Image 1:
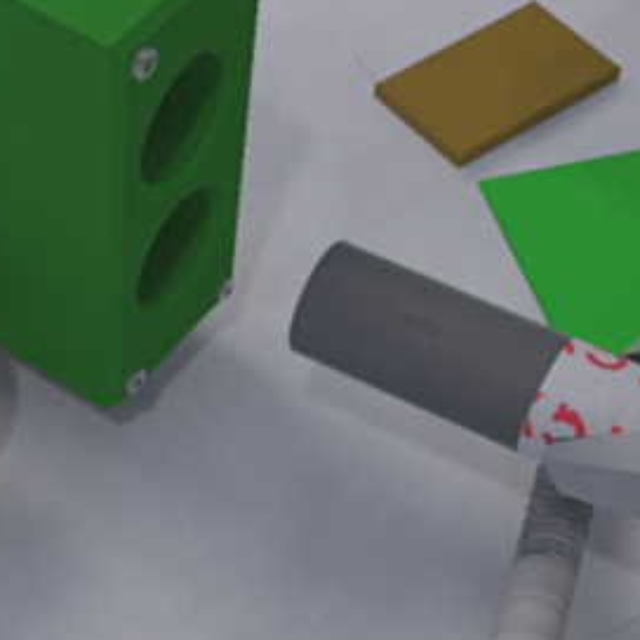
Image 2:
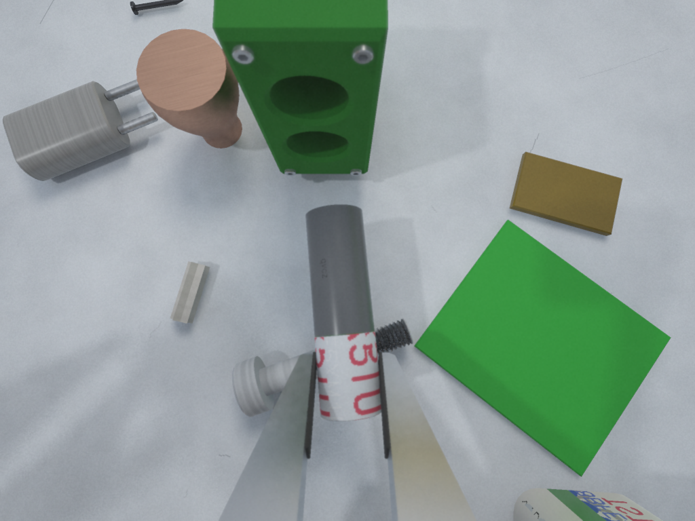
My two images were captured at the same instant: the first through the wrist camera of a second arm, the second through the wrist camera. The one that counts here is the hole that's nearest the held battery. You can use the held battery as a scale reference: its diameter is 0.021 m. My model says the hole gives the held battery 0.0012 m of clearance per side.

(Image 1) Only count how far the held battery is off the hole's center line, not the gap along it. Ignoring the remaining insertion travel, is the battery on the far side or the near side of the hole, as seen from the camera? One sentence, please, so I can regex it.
It is on the far side.
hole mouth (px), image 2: (317, 148)
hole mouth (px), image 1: (180, 252)
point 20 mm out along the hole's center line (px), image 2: (316, 199)
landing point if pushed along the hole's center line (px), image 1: (201, 232)
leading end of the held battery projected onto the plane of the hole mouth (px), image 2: (334, 148)
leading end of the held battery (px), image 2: (333, 213)

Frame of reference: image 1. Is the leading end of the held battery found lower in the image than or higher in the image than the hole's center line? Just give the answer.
higher

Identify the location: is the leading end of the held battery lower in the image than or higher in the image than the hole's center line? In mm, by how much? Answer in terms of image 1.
higher, 4.9 mm
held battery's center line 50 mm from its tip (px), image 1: (580, 411)
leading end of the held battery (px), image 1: (316, 295)
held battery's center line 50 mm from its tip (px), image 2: (346, 352)

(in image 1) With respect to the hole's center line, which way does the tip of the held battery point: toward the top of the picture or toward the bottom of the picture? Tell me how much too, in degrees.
down, 5 degrees

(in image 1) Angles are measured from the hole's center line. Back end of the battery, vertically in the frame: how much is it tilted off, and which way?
5°, up

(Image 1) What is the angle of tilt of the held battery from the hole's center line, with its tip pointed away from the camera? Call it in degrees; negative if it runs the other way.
-2

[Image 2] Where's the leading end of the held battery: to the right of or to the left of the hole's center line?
right
